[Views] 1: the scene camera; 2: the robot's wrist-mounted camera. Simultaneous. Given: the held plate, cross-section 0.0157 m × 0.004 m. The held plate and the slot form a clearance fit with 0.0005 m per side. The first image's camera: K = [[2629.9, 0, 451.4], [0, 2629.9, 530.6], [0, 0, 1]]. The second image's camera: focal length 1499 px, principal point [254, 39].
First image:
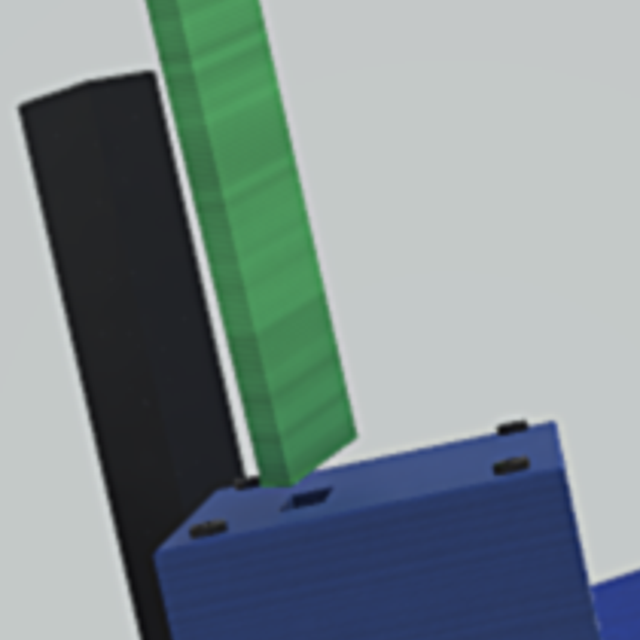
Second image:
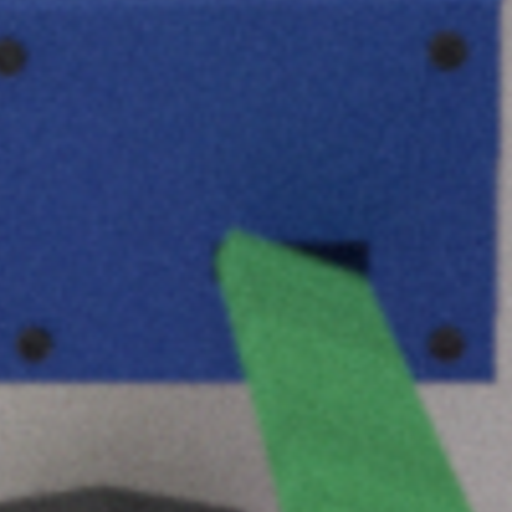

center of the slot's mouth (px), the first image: [306, 498]
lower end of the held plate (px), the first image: [311, 463]
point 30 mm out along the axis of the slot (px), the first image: [249, 239]
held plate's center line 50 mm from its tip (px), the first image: [210, 28]
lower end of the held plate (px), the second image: [291, 269]
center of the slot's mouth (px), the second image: [290, 264]
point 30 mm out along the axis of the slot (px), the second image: [277, 423]
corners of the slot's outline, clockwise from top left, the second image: [211, 243], [369, 242], [369, 285], [213, 285]
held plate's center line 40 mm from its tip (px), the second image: [374, 498]
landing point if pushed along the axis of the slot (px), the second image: [292, 252]
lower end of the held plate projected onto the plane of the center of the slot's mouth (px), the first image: [318, 496]

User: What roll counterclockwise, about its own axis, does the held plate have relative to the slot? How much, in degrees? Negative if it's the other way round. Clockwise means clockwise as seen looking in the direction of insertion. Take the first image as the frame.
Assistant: -28

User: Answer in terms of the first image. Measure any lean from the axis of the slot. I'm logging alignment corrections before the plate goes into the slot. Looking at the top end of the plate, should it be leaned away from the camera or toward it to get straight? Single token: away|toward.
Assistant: away

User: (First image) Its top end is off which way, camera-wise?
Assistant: Toward the camera.

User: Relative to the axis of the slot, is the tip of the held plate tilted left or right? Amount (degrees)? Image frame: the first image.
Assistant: right, 1 degree

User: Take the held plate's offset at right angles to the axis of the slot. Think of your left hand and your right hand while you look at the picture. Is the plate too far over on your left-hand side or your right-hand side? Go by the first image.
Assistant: It's too far over on the right-hand side.

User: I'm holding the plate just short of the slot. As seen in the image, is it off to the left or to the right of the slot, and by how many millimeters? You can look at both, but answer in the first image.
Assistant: To the right, 1.4 mm
